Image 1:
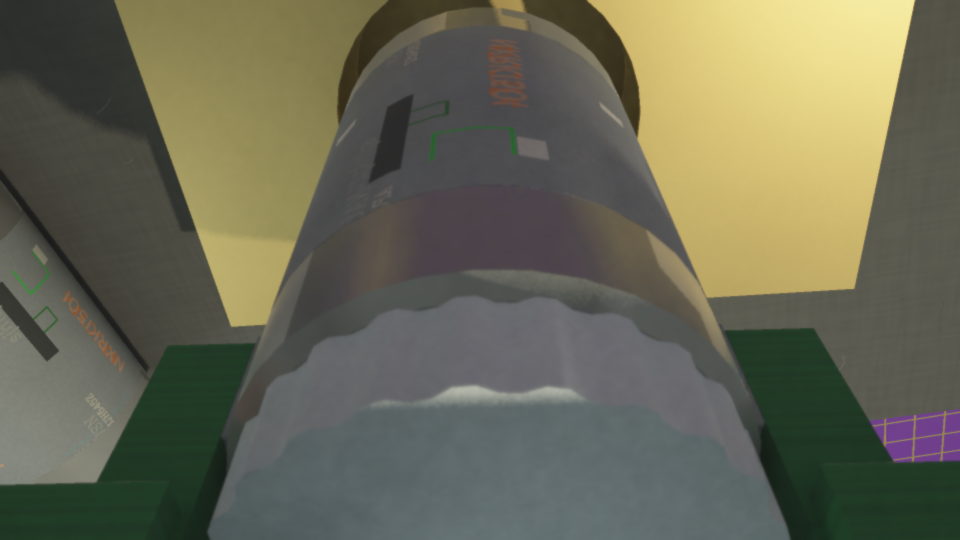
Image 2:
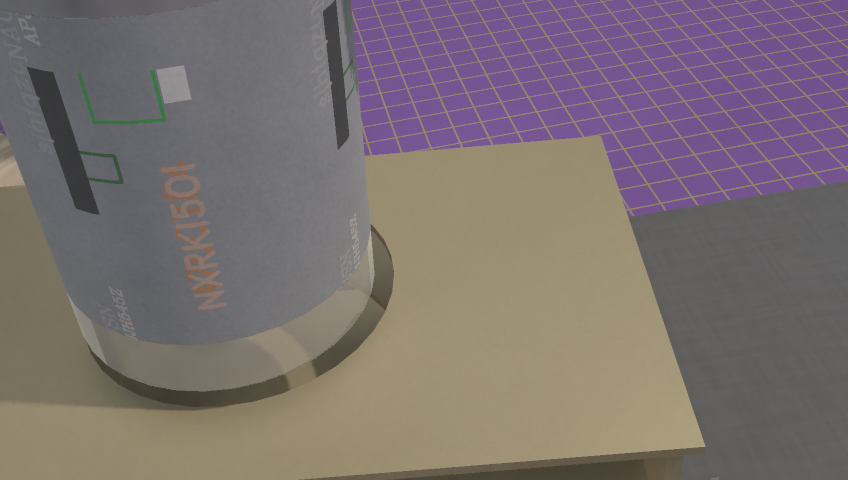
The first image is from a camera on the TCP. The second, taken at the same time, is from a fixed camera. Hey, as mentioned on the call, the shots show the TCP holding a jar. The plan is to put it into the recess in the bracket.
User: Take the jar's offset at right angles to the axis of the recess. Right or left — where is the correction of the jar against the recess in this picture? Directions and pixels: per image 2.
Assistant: Right
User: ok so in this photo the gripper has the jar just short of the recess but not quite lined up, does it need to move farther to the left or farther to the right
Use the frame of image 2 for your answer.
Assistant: farther to the right
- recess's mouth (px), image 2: (240, 286)
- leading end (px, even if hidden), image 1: (484, 147)
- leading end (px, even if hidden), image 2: (230, 286)
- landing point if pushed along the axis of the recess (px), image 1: (484, 140)
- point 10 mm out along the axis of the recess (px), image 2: (230, 250)
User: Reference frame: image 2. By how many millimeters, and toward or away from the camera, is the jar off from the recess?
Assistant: 3.2 mm toward the camera.
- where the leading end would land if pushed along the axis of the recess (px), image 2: (233, 298)
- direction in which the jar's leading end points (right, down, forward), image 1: [-0.01, -0.55, 0.83]
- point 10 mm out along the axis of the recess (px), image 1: (486, 143)
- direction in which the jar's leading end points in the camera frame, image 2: [0.03, 0.76, 0.65]
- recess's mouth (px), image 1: (487, 124)
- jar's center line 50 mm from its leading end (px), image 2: (182, 72)
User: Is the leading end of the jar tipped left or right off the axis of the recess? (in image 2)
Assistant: left
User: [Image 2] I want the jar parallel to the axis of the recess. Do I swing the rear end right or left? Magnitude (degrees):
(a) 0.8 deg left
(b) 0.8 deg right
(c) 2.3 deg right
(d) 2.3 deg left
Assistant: d
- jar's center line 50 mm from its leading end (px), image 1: (487, 279)
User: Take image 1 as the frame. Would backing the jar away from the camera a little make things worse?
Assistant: Yes
